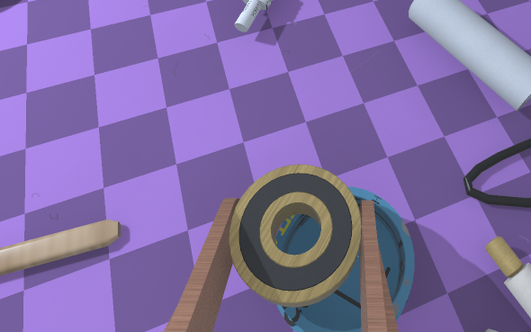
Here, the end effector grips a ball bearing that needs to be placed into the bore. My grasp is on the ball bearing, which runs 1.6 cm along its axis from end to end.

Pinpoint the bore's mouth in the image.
x=343, y=257

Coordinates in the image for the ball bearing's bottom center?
x=299, y=237

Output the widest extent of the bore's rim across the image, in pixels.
134 px

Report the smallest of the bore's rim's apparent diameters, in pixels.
123 px

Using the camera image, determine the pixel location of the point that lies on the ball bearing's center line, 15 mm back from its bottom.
x=296, y=228

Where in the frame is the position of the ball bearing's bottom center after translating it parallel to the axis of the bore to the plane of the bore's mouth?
x=299, y=238

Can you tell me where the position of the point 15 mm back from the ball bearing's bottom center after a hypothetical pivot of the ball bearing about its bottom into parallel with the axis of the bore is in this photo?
x=296, y=228

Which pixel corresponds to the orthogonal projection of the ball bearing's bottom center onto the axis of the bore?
x=343, y=256

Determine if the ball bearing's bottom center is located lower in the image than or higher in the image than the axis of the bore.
higher

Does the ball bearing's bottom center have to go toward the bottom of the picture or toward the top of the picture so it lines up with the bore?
down

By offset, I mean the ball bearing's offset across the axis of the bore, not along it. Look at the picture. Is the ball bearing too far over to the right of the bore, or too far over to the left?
left
